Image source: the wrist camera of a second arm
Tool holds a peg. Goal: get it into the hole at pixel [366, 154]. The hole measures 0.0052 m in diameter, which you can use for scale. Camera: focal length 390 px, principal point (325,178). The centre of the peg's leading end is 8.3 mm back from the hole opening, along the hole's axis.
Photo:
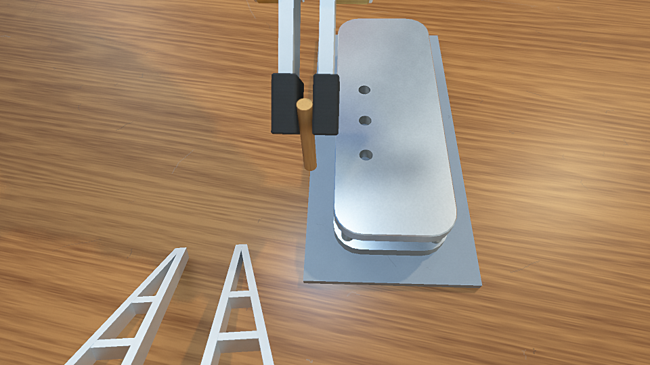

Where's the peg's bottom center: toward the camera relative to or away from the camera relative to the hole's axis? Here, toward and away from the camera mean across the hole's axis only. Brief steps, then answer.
Bottom at (310,165), hole at (366,154)
Gap along the axis ≈ 8.3 mm
Pushed straight in, it lands at (311,177)
Its miss has a component of 23.8 px toward the camera
Scale that way ≈ 2.18 px/mm
Offset = 23.8 / 2.18 = 10.9 mm
Answer: toward

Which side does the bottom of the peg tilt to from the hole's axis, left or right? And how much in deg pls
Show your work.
Bottom at (310,165)
30 mm back along its center line: (304,108)
If it were straight, that would be at (304,108)
The difference has a component of 0.0 px right
At about 3.41 px/mm, that's 0.0 / 3.41 = 0.0 mm
Its top leans asin(0.0 / 30) = 0° that way
Answer: 0 degrees

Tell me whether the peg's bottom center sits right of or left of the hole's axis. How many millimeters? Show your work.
Bottom at (310,165), hole at (366,154)
Gap along the axis ≈ 8.3 mm
Pushed straight in, it lands at (311,177)
Its miss has a component of 54.0 px left
Scale that way ≈ 2.62 px/mm
Offset = 54.0 / 2.62 = 20.6 mm
Answer: left, 20.6 mm
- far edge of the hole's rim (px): (365,149)
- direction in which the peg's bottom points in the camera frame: [0.02, 0.53, 0.85]
